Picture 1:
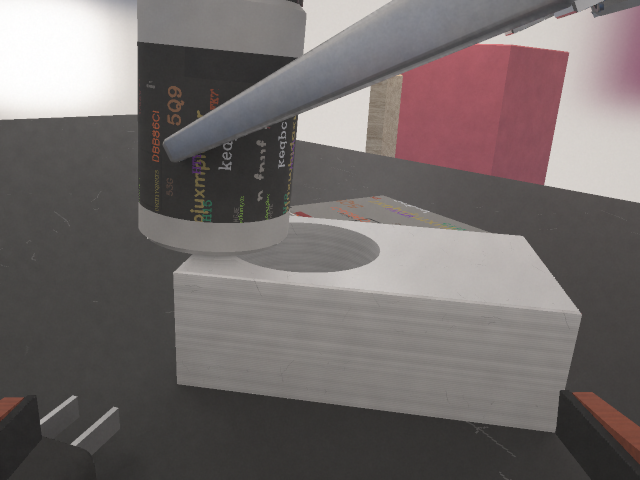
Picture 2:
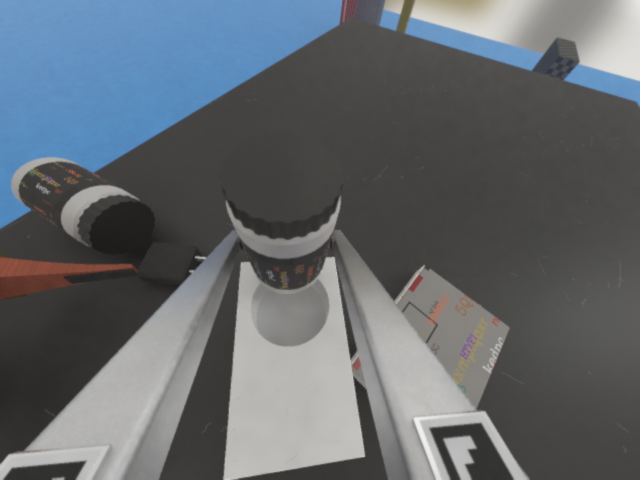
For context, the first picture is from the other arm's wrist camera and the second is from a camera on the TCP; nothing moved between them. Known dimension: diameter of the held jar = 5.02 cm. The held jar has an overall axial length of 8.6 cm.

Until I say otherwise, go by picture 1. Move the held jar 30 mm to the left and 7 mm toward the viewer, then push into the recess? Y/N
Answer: No. That move goes the wrong way. Tilt the held jar's top 3° to the left, pivoting on its bottom. Shift the held jar 30 mm to the right and 7 mm toward the viewer. Then push it straight in.
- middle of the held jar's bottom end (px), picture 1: (214, 232)
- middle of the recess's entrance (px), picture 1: (304, 244)
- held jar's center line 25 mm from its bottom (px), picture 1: (217, 160)
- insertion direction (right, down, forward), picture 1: [-0.05, 0.95, 0.32]
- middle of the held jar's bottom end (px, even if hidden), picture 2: (288, 260)
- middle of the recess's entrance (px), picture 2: (290, 304)
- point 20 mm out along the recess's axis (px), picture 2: (289, 294)
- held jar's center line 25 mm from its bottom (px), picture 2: (287, 244)
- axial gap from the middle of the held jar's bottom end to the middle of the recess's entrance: 1 mm
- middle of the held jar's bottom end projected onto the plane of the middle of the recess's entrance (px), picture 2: (288, 261)
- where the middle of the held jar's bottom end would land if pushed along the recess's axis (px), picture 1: (214, 236)
